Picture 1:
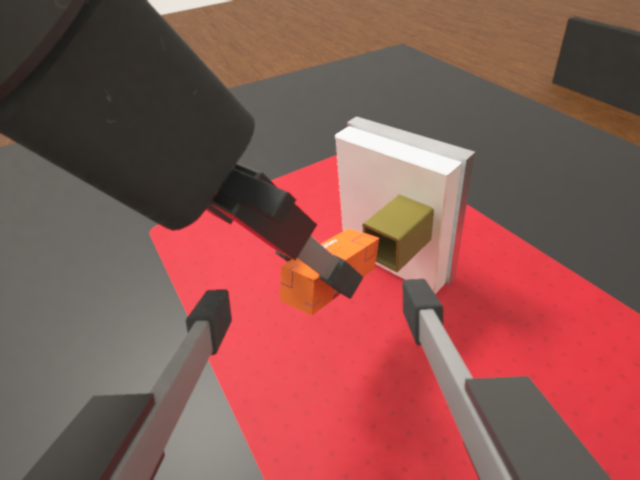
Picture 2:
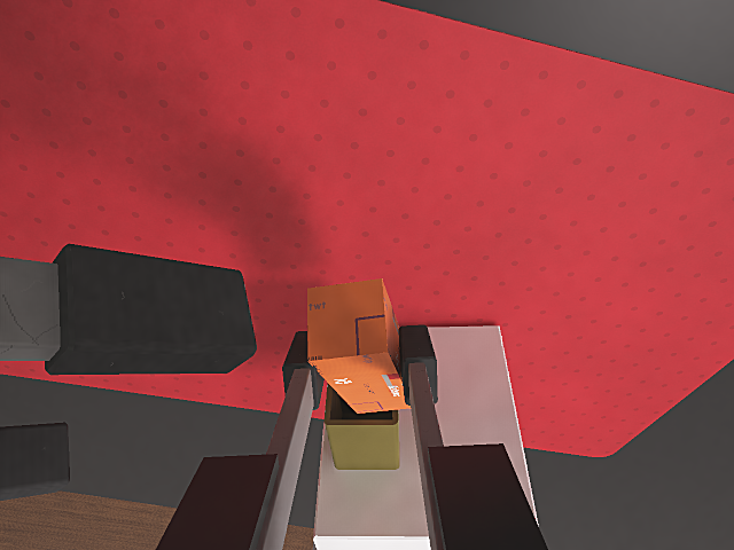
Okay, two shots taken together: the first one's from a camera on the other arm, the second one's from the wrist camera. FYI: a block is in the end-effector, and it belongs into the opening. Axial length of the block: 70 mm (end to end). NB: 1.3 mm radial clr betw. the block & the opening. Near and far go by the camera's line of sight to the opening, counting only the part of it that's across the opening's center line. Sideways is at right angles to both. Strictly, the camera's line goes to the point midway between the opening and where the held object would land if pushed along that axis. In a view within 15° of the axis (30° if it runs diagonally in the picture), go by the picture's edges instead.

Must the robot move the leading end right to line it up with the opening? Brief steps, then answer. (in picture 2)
Leading end at (383, 382), opening at (362, 392)
Gap along the axis ≈ 8.1 mm
Pushed straight in, it lands at (384, 393)
Its miss has a component of 21.8 px right
Scale that way ≈ 2.42 px/mm
Offset = 21.8 / 2.42 = 9.0 mm
Answer: No
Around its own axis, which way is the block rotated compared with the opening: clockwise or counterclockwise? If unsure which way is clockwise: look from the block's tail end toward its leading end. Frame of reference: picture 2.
Counterclockwise
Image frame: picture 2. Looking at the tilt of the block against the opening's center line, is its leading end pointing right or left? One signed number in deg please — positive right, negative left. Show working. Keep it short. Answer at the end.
Leading end at (383, 382)
50 mm back along its center line: (359, 341)
If it were straight, that would be at (377, 299)
The difference has a component of 22.4 px left
At about 3.08 px/mm, that's 22.4 / 3.08 = 7.3 mm
Its tail end leans asin(7.3 / 50) = 8° that way, so its leading end points right
Answer: +8
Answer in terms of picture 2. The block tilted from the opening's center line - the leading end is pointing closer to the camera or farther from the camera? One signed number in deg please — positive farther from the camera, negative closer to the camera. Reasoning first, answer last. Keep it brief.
Leading end at (383, 382)
50 mm back along its center line: (359, 341)
If it were straight, that would be at (377, 299)
The difference has a component of 35.0 px closer to the camera
At about 2.37 px/mm, that's 35.0 / 2.37 = 14.8 mm
Its tail end leans asin(14.8 / 50) = 17° that way, so its leading end points farther from the camera
Answer: +17
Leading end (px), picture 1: (361, 248)
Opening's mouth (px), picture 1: (380, 248)
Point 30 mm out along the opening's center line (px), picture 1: (351, 273)
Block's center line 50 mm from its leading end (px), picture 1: (317, 276)
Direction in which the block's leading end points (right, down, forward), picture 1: [0.58, -0.31, 0.75]
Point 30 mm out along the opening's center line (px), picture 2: (356, 348)
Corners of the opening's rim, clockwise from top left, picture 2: (334, 367), (392, 366), (392, 419), (329, 420)
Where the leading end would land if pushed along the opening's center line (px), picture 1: (369, 242)
